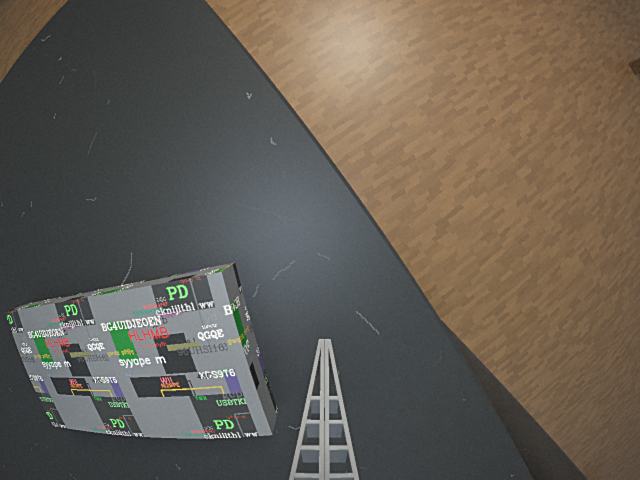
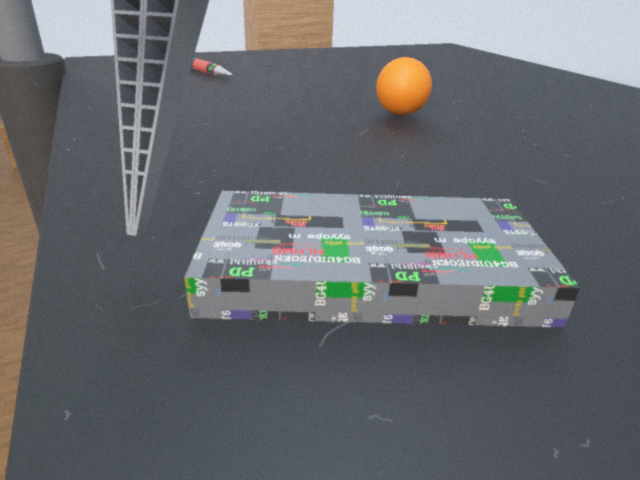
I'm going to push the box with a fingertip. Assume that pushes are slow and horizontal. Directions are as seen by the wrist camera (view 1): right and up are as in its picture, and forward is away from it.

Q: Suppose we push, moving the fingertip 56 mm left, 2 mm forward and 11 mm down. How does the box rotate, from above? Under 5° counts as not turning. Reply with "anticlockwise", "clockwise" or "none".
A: none

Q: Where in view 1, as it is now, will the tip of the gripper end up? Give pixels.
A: (206, 359)

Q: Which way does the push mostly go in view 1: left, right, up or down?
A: left
